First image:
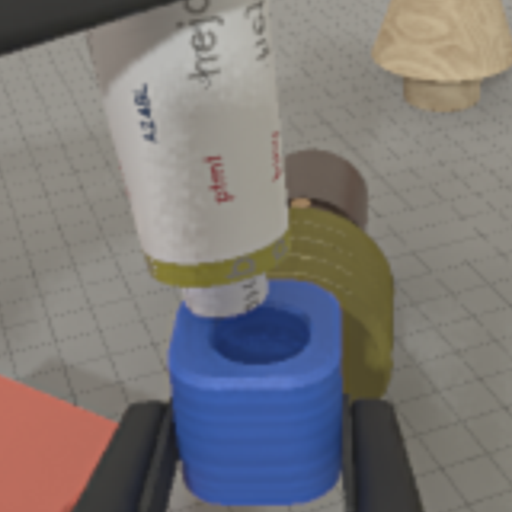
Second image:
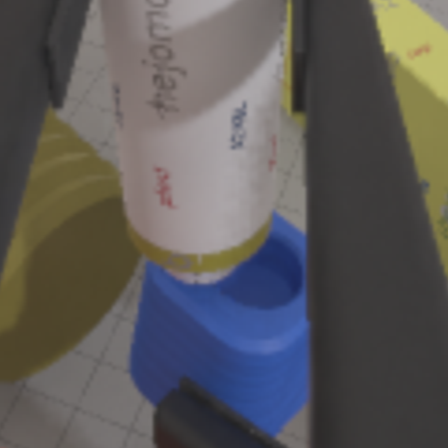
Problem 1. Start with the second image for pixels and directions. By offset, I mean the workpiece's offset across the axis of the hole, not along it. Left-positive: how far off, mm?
8.2 mm
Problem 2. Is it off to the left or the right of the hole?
left
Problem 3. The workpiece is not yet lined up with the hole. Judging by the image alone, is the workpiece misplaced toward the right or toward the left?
Toward the left
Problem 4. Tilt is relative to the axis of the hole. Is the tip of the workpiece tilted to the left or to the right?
The tip is tilted to the right.
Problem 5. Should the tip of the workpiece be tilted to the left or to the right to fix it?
The tip should be tilted to the left.
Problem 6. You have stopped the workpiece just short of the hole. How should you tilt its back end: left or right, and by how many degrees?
Right, 10°
